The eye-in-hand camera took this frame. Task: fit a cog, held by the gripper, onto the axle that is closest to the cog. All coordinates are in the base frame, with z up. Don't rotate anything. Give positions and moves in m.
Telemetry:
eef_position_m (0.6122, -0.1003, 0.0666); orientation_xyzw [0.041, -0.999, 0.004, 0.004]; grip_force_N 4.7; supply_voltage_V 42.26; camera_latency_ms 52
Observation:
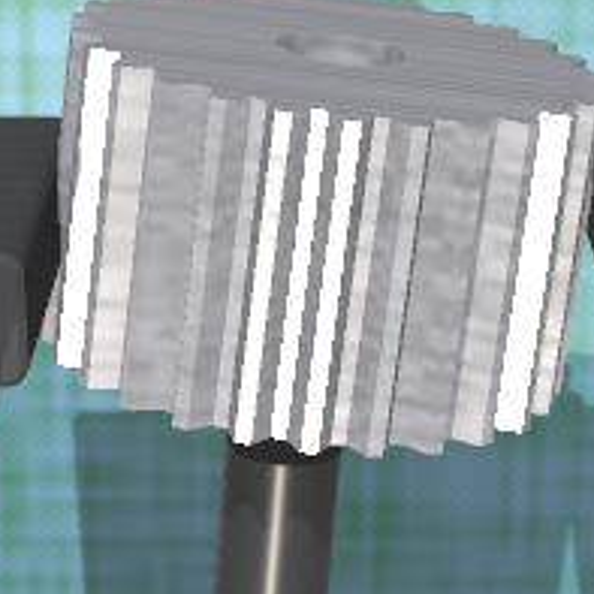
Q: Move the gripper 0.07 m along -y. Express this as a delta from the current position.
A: (0.0000, -0.0700, 0.0000)
